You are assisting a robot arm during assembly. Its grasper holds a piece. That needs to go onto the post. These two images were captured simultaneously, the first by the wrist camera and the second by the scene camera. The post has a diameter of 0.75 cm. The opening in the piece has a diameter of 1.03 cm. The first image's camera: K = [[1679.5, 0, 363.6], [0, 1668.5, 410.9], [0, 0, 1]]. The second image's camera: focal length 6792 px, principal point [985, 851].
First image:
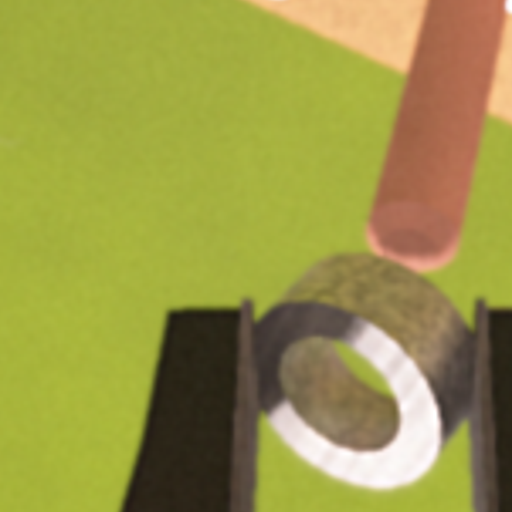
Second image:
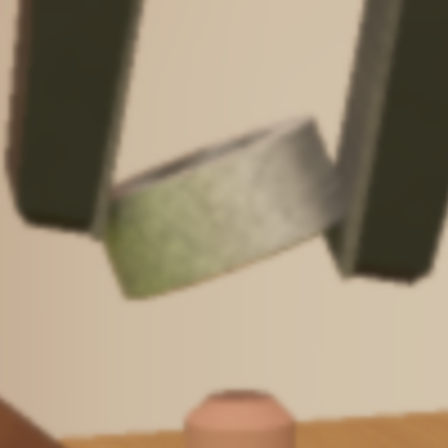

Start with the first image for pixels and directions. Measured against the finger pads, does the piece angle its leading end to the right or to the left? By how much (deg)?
30 degrees right
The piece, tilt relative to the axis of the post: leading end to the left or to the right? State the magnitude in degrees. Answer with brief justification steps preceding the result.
Leading end at [388, 343]
10 mm back along its center line: [318, 419]
If it were straight, that would be at [364, 443]
The difference has a component of 50.2 px to the left
At about 14.06 px/mm, that's 50.2 / 14.06 = 3.6 mm
Its tail end leans asin(3.6 / 10) = 21° that way, so its leading end points to the right
=> 21 degrees right
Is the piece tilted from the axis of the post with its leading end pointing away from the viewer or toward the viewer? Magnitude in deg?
4 degrees away
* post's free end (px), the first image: [409, 249]
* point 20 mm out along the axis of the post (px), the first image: [363, 440]
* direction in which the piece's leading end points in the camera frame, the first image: [0.50, -0.57, 0.65]
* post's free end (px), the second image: [239, 396]
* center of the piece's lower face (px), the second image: [238, 257]
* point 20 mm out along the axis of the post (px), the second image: [235, 104]
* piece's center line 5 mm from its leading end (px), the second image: [211, 187]
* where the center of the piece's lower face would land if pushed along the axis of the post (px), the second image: [240, 398]
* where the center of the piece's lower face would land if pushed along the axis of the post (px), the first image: [409, 255]
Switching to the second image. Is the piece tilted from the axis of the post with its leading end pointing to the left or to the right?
right
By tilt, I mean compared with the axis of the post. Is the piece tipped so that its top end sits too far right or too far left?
left
